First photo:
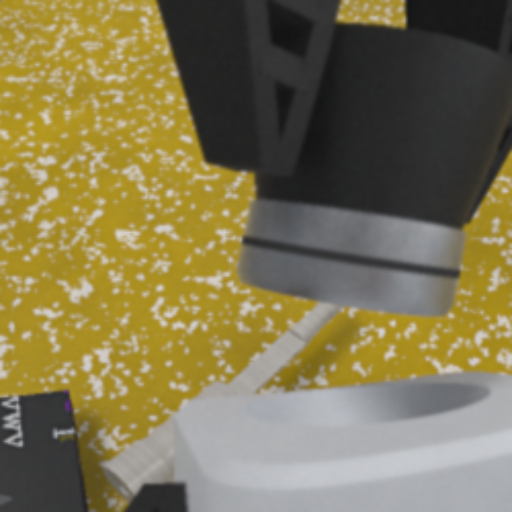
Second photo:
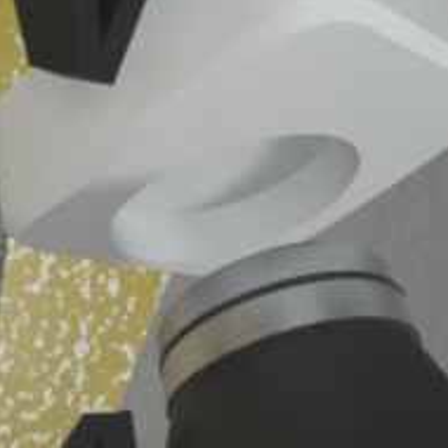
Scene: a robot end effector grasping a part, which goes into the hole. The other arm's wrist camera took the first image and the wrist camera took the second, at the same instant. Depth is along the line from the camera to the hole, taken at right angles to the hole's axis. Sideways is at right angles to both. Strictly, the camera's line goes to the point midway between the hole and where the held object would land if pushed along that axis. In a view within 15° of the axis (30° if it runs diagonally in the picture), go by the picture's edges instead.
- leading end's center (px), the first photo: (342, 299)
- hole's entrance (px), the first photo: (366, 402)
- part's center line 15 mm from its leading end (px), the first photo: (365, 178)
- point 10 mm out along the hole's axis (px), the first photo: (363, 321)
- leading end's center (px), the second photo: (276, 311)
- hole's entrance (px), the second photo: (237, 206)
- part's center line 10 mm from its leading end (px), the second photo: (296, 388)
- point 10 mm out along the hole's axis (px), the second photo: (261, 283)
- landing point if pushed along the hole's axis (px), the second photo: (245, 211)
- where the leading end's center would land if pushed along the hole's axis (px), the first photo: (345, 403)
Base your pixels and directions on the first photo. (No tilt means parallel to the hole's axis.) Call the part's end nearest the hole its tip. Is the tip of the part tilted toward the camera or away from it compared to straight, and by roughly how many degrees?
Away from the camera, 3°
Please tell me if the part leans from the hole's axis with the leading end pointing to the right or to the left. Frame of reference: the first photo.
left
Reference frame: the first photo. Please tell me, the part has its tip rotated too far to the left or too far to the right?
Too far to the left.
